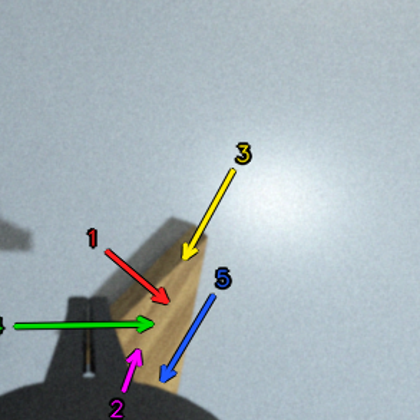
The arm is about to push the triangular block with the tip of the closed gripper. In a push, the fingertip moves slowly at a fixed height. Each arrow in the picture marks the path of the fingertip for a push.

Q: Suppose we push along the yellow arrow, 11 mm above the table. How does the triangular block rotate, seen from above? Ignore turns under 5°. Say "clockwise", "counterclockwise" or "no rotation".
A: no rotation
